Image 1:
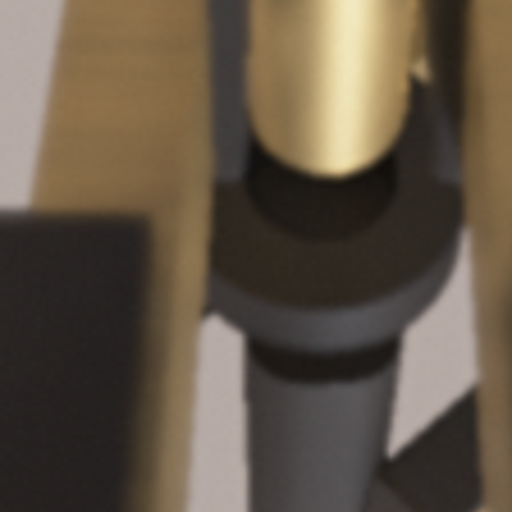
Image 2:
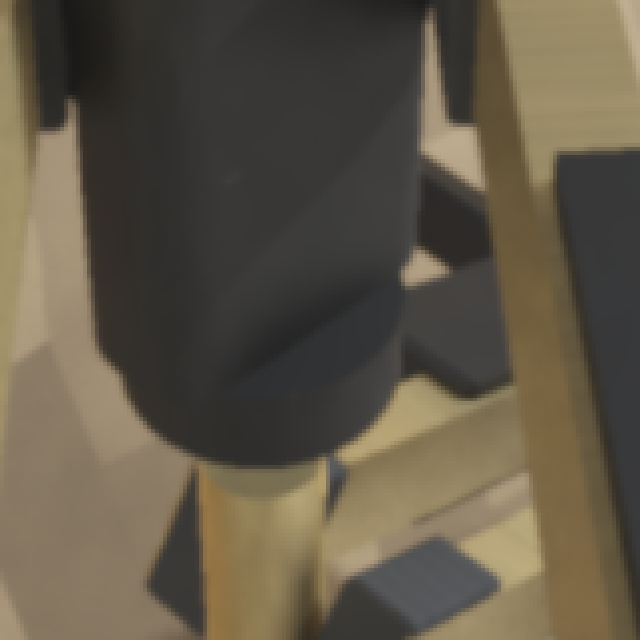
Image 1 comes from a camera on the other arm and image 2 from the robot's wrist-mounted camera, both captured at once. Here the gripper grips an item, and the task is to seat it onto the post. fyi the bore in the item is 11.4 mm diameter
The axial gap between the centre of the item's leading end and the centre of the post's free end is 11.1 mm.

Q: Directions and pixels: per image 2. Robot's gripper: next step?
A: It's lined up and straight, so slide it straight on.
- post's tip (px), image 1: [326, 103]
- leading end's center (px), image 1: [321, 172]
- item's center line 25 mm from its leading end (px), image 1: [315, 297]
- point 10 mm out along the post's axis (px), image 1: [323, 163]
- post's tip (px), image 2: [261, 449]
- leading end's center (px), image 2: [260, 363]
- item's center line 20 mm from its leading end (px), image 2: [257, 190]
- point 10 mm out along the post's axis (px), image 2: [259, 375]
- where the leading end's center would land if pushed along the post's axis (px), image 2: [261, 446]
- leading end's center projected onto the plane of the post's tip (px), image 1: [324, 106]
